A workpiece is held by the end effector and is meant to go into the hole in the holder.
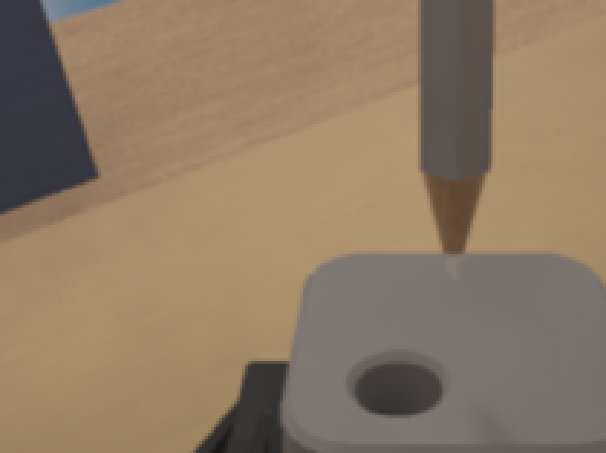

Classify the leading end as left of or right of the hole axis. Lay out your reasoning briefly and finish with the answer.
Leading end at (452, 276), hole at (398, 382)
Gap along the axis ≈ 8.4 mm
Pushed straight in, it lands at (452, 352)
Its miss has a component of 53.6 px right
Scale that way ≈ 10.56 px/mm
Offset = 53.6 / 10.56 = 5.1 mm
Answer: Right
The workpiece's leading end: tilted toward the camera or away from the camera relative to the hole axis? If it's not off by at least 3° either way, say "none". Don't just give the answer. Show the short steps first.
If it were straight, the workpiece would be seen about 58° from end-on
It's seen about 58° from end-on
Its rear end leans 58 - 58 = 0°
Answer: none
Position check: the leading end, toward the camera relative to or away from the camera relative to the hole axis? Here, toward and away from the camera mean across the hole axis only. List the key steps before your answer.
Leading end at (452, 276), hole at (398, 382)
Gap along the axis ≈ 8.4 mm
Pushed straight in, it lands at (452, 352)
Its miss has a component of 30.2 px away from the camera
Scale that way ≈ 6.55 px/mm
Offset = 30.2 / 6.55 = 4.6 mm
Answer: Away
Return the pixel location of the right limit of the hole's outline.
(442, 382)
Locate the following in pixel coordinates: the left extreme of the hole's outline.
(353, 381)
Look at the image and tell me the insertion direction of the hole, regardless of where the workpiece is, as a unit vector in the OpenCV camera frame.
[0.00, 0.95, 0.31]
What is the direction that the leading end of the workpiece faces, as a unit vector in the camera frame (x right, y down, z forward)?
[0.00, 0.95, 0.31]
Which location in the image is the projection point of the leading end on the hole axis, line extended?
(397, 303)
